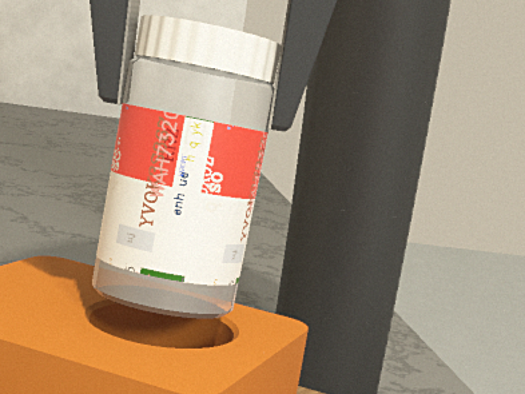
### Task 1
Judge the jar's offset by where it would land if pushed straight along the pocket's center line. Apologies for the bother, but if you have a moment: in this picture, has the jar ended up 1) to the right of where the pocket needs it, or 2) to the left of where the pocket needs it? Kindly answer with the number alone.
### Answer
2

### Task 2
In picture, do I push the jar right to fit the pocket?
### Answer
Yes

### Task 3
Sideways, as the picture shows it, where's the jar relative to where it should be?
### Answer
Too far left

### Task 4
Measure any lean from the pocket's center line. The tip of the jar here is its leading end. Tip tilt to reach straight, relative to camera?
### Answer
6.1° away from the camera.

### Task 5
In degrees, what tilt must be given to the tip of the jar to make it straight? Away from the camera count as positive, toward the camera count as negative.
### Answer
+6.1°

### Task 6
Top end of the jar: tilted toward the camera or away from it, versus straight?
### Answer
Away

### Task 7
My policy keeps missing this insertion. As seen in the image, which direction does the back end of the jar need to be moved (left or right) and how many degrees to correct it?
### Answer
Left, 2.9 degrees

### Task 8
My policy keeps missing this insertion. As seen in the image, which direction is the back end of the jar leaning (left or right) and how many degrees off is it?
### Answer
Right, 2.9 degrees
